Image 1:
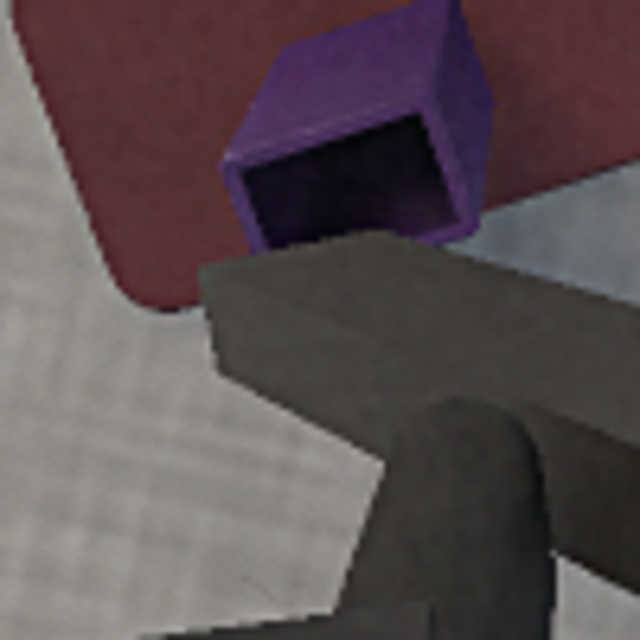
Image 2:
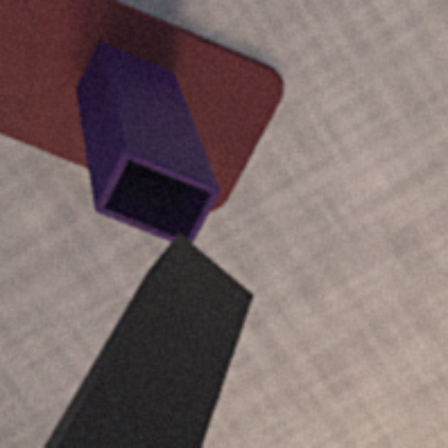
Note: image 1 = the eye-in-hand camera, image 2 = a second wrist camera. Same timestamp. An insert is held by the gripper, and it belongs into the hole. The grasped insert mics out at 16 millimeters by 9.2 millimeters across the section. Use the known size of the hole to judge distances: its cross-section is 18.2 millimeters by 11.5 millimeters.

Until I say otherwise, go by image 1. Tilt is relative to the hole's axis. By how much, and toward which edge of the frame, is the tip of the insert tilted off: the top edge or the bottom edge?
7° toward the bottom edge
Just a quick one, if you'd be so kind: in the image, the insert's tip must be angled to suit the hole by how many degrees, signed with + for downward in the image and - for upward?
-7°
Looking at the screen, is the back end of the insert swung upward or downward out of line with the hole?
upward
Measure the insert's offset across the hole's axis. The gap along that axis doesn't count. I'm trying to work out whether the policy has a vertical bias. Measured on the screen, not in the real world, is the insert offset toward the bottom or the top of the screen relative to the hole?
Bottom
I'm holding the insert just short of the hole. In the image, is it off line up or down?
down
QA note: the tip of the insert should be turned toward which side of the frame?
Right
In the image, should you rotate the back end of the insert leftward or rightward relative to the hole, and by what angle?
Leftward, 20°
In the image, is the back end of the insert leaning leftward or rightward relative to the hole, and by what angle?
Rightward, 20°
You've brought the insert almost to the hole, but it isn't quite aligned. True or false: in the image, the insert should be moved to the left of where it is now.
False
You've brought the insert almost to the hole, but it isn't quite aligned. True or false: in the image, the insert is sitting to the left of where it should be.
True
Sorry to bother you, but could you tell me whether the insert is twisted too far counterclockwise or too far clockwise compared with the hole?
Clockwise
